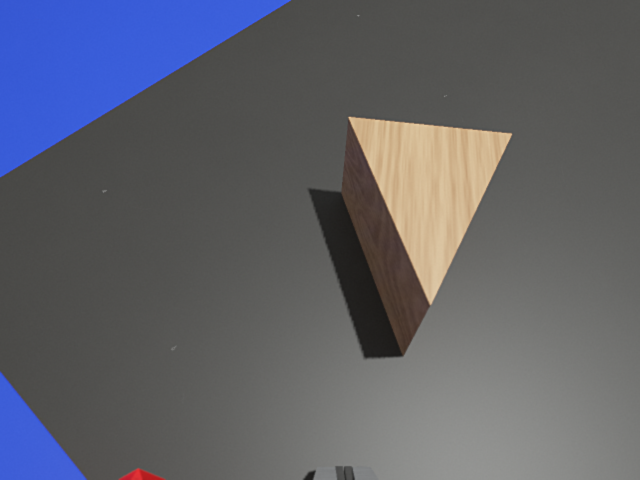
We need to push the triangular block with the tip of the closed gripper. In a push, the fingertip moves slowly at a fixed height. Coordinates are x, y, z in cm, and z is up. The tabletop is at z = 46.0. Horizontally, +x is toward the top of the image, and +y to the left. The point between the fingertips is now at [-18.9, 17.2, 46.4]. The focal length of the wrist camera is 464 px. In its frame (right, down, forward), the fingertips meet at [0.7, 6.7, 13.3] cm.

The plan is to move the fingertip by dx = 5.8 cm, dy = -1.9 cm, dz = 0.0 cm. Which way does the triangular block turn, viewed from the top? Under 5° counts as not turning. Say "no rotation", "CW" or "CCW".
CCW
